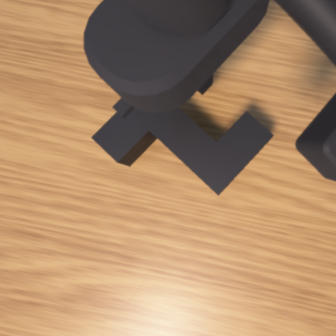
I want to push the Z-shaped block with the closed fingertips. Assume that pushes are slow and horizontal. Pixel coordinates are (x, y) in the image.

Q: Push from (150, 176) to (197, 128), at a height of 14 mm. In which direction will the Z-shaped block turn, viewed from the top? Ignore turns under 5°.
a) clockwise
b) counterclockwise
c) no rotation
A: c
